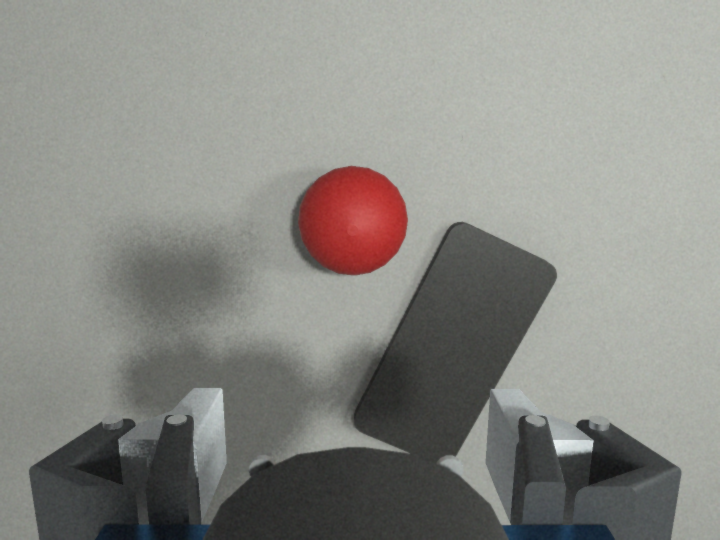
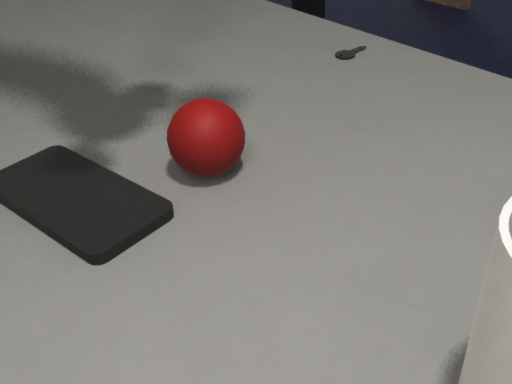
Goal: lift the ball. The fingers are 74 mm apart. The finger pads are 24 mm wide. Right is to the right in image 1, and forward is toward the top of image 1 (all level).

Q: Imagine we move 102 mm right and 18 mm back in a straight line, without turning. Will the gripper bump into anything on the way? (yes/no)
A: no
